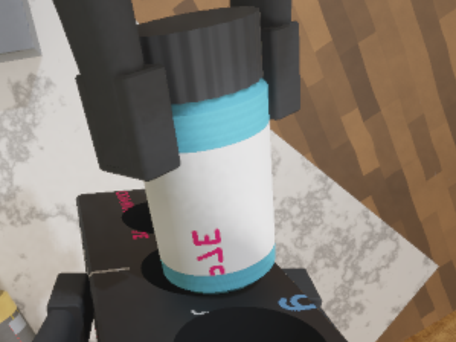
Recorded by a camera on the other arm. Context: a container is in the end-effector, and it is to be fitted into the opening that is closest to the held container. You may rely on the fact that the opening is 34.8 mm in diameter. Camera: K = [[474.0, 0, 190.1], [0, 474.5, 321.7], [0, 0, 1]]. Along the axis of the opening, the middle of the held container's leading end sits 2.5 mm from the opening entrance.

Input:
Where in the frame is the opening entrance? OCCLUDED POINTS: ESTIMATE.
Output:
[200, 265]
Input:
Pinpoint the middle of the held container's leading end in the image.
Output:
[219, 265]
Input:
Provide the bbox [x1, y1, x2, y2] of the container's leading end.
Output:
[171, 241, 268, 293]
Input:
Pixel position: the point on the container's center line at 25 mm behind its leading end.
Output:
[207, 179]
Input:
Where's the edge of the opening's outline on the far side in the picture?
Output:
[202, 241]
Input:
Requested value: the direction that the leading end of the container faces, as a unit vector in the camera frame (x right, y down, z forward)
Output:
[0.15, 0.77, 0.62]
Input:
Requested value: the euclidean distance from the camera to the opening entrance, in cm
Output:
13.9 cm
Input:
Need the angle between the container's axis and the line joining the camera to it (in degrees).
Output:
58
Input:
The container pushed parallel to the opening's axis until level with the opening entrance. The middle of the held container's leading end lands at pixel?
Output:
[218, 273]
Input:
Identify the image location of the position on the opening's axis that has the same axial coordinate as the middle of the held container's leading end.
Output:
[200, 257]
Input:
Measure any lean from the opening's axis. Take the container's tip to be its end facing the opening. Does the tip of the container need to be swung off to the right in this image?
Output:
No.
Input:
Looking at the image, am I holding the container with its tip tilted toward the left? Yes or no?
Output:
No
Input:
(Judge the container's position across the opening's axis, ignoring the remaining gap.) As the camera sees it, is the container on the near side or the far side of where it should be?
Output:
the near side
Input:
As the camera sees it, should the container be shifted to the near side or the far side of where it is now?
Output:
the far side
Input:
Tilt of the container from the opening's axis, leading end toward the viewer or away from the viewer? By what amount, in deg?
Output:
5° away
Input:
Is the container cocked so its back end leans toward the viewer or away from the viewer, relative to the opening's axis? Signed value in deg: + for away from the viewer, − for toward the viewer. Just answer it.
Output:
-5
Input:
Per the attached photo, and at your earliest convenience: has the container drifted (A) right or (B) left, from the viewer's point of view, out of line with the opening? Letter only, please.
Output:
A
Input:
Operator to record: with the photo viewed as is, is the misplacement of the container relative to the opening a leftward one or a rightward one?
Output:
Rightward
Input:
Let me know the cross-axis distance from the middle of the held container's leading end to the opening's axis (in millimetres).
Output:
6.9
